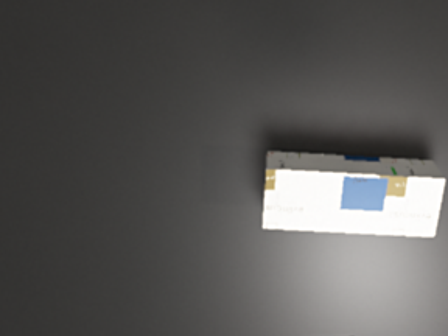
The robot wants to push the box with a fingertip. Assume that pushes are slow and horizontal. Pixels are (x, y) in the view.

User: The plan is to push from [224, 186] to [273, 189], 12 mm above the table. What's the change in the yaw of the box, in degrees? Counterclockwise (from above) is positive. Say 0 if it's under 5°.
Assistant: 0
